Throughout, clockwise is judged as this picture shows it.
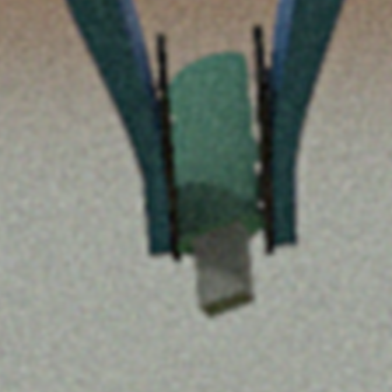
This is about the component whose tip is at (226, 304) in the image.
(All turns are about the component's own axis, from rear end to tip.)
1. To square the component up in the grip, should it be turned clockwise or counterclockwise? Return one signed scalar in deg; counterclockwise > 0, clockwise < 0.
-25.4
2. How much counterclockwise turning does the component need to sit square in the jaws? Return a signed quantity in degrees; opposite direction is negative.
-25.4
